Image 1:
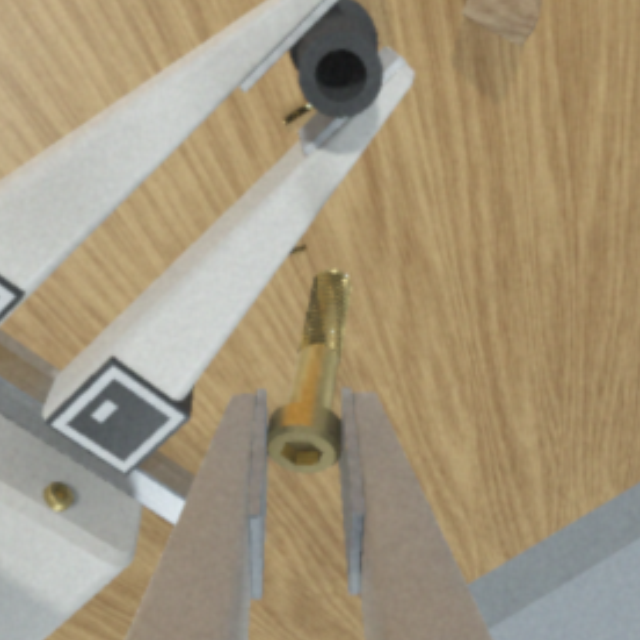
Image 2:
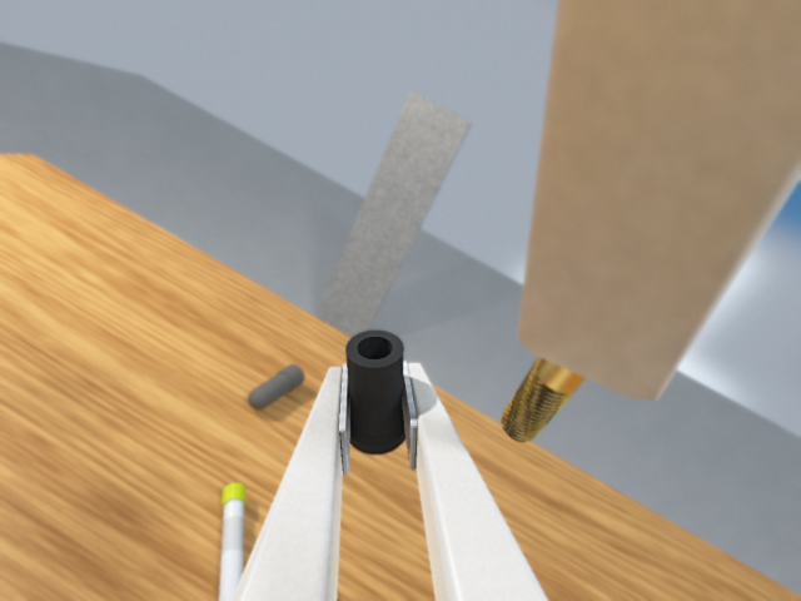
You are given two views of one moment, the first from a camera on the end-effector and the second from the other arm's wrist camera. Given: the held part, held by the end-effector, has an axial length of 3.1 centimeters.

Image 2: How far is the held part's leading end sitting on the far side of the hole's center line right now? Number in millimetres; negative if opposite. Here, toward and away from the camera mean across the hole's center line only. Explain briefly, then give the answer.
Image 2: leading end at (518, 424), hole at (374, 347)
Image 1: leading end at (332, 282), hole at (340, 76)
Let g be the gap along the axis, d the offset away from image 2's camera, and s the offset to the right in image 2
s ≈ 26.0 mm
In image 2 it looks -12.6 mm out along the axis: 0.76 g + 0.63 d - 0.14 s = -12.6
In image 1 it looks -8.4 mm across the axis (right is positive): 0.96 d + 0.28 s = -8.4
Solving: g = 1.8 mm, d = -16.3 mm
So: -16.3

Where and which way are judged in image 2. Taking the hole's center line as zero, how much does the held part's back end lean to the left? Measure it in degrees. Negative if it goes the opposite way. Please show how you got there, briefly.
Leading end at (518, 424)
10 mm back along its center line: (541, 393)
If it were straight, that would be at (532, 377)
The difference has a component of 8.0 px to the right
At about 7.5 px/mm, that's 8.0 / 7.5 = 1.1 mm
Its back end leans asin(1.1 / 10) = 6° that way, so its leading end points to the left
So: -6

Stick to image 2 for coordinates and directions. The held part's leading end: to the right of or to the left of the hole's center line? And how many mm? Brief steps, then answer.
Leading end at (518, 424), hole at (374, 347)
Gap along the axis ≈ 1.7 mm
Pushed straight in, it lands at (516, 431)
Its miss has a component of 147.5 px to the right
Scale that way ≈ 5.68 px/mm
Offset = 147.5 / 5.68 = 26.0 mm
So: Right, 26.0 mm

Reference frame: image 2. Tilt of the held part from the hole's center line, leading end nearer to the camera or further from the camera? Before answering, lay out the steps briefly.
Leading end at (518, 424)
10 mm back along its center line: (541, 393)
If it were straight, that would be at (532, 377)
The difference has a component of 13.2 px nearer to the camera
At about 5.32 px/mm, that's 13.2 / 5.32 = 2.5 mm
Its back end leans asin(2.5 / 10) = 14° that way, so its leading end points further from the camera
So: Further
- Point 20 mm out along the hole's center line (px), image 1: (351, 119)
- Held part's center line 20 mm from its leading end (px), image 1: (314, 384)
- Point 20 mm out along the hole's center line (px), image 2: (372, 256)
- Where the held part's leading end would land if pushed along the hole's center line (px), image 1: (332, 277)

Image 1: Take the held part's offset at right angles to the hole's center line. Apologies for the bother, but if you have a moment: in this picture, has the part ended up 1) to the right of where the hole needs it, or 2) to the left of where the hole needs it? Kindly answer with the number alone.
2

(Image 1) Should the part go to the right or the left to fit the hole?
It should go to the right.
